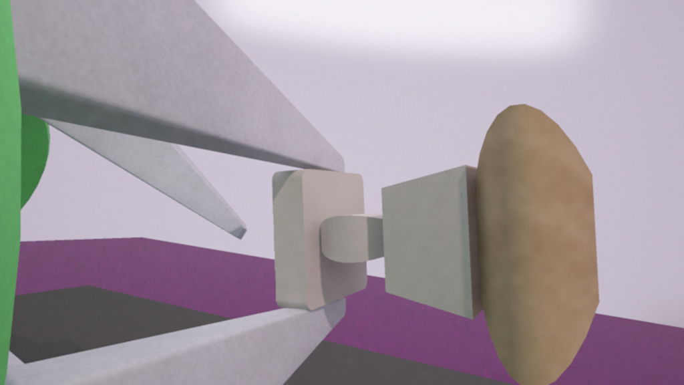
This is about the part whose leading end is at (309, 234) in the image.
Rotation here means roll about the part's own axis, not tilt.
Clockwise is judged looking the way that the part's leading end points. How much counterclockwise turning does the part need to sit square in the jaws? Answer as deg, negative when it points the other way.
-4

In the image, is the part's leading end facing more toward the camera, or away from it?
away

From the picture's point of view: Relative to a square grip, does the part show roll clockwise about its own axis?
no

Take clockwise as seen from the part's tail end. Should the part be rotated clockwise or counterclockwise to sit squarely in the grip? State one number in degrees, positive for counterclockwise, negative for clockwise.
-4
